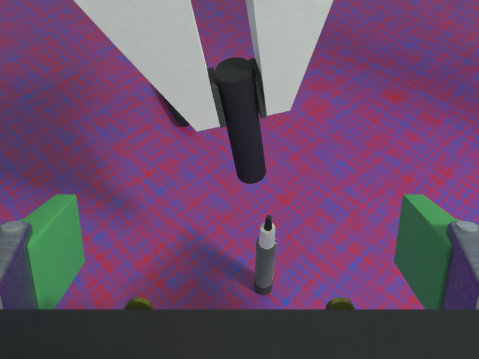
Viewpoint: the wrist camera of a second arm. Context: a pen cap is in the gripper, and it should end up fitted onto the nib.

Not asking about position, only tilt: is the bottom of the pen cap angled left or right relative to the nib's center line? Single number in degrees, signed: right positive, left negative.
7

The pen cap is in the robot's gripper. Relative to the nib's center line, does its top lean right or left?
left

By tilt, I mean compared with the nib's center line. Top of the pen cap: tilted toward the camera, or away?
Toward
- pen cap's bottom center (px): (251, 172)
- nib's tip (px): (268, 217)
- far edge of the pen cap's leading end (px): (252, 160)
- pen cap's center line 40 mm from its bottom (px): (236, 86)
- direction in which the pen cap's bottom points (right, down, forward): [0.13, 0.60, 0.79]
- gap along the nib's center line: 26.0 mm
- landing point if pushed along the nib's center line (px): (250, 214)
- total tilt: 8°
